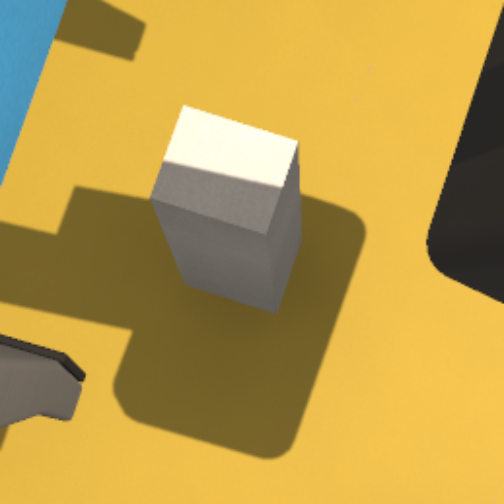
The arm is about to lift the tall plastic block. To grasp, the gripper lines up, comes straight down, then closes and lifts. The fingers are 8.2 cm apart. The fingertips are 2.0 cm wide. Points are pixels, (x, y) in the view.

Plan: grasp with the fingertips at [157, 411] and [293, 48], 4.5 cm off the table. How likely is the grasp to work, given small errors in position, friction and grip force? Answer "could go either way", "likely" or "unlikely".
likely
